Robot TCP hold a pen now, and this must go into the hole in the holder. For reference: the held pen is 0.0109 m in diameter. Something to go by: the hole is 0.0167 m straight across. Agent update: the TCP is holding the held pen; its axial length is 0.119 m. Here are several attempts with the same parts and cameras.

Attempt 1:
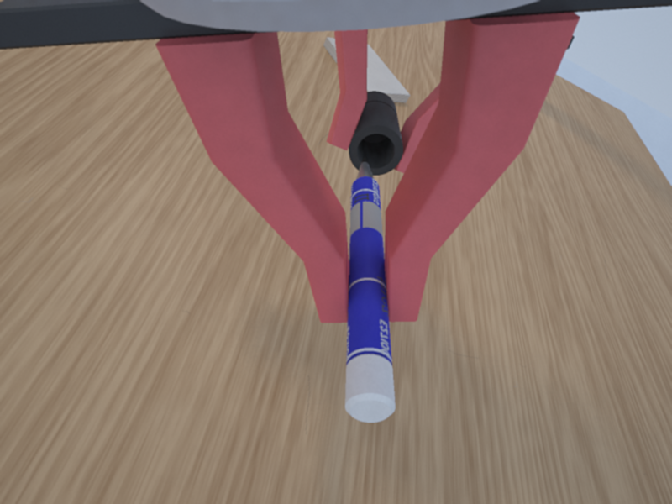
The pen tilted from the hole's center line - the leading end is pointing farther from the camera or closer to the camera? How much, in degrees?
0°
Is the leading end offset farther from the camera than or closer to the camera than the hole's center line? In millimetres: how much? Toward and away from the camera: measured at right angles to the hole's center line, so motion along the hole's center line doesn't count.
0 mm
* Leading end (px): [364, 158]
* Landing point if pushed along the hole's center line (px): [364, 152]

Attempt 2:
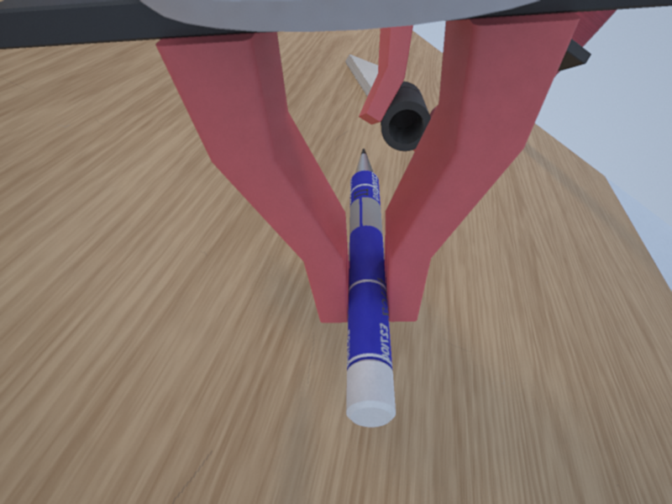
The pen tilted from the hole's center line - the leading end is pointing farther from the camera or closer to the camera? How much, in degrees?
Closer, 9°
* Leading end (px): [363, 149]
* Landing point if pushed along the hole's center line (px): [364, 129]

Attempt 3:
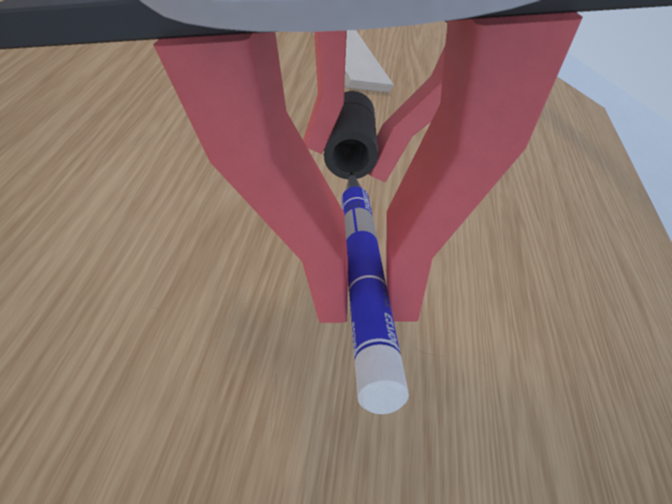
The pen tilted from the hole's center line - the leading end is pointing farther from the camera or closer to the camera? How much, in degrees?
Farther, 8°
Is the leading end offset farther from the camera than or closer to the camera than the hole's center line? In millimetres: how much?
Farther, 6 mm
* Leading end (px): [351, 172]
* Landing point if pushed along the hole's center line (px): [351, 167]

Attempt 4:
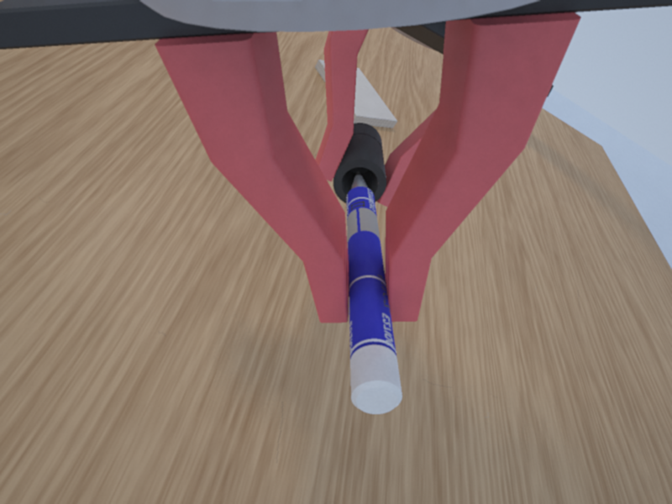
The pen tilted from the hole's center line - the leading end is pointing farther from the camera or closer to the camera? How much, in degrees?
Farther, 3°
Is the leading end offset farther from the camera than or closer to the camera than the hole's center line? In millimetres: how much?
Closer, 6 mm
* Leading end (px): [358, 172]
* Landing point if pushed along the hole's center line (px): [358, 172]

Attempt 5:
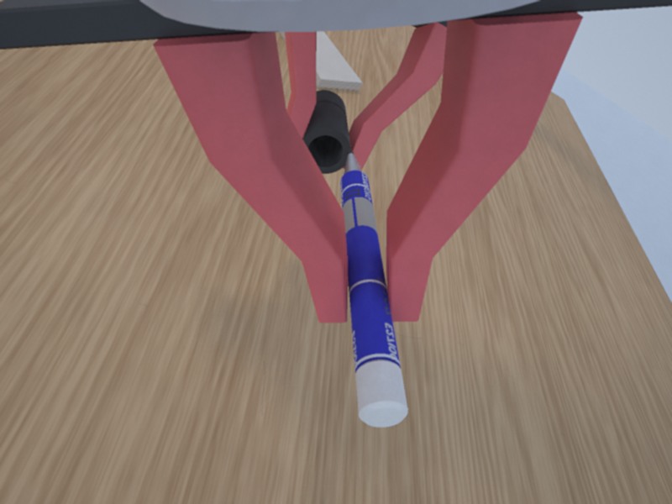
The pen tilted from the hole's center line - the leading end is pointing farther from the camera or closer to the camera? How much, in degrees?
0°
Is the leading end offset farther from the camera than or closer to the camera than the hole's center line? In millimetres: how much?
Closer, 9 mm
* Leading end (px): [350, 149]
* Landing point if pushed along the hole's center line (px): [347, 131]

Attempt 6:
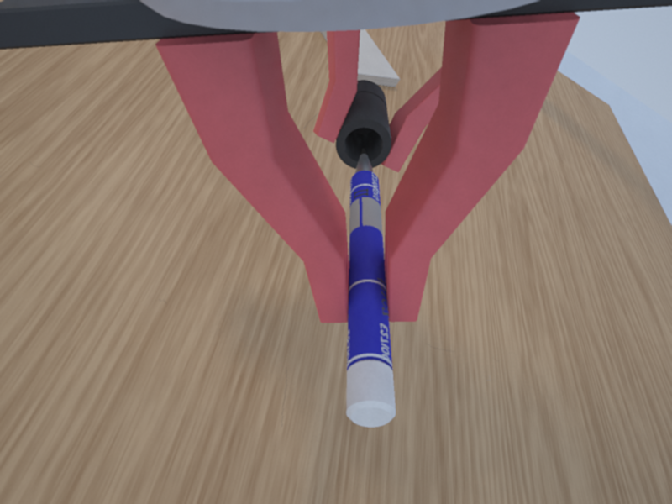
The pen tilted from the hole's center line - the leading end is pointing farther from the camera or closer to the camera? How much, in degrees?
0°
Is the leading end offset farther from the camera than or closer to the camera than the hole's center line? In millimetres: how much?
0 mm
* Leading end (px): [363, 149]
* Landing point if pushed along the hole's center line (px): [363, 145]
